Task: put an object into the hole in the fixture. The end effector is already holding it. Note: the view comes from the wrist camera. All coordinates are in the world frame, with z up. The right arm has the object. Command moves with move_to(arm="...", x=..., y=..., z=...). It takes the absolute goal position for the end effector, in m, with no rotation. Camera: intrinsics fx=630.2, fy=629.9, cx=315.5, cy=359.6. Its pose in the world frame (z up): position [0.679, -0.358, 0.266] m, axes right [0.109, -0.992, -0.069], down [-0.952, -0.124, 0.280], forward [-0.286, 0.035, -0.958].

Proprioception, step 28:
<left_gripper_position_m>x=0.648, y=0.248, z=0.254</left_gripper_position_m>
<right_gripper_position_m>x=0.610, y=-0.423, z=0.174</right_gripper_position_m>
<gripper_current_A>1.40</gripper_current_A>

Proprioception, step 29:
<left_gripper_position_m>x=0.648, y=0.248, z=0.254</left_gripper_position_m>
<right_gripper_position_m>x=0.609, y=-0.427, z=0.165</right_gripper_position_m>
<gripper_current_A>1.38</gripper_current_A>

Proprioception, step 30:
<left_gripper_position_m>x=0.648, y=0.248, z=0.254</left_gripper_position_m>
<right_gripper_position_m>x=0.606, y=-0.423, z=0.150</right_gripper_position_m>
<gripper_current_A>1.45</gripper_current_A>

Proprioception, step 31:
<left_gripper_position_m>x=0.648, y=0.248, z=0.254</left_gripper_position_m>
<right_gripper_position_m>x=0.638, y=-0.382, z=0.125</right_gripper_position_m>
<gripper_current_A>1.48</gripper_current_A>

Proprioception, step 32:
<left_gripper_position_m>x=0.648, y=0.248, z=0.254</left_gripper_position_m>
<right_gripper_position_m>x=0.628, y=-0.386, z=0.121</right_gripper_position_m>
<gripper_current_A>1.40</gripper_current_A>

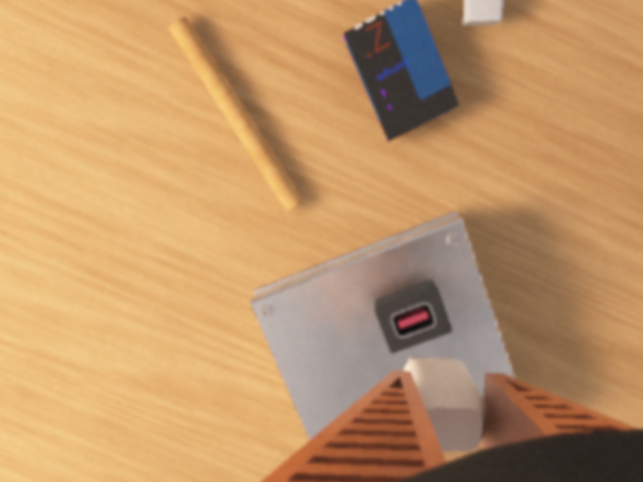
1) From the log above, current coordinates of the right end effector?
x=0.628, y=-0.386, z=0.121
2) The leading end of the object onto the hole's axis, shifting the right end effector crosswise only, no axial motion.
move_to(arm="right", x=0.633, y=-0.384, z=0.121)
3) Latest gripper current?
1.40 A
